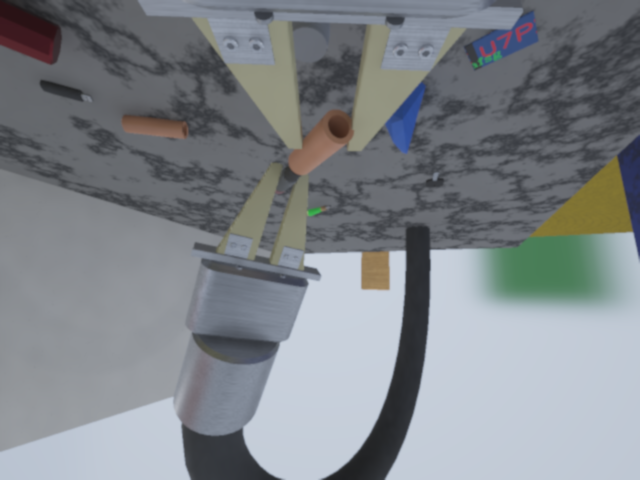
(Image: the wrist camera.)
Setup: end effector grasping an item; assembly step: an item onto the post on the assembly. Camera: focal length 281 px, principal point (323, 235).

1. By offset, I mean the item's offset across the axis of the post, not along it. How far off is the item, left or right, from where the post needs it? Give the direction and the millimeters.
1.3 mm left
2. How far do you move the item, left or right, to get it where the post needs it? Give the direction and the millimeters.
1.3 mm right
